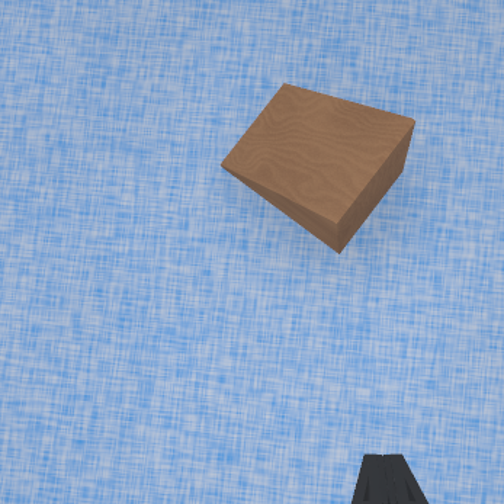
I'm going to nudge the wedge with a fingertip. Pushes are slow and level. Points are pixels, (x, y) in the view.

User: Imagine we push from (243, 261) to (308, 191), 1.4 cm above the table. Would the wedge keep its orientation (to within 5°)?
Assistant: Yes
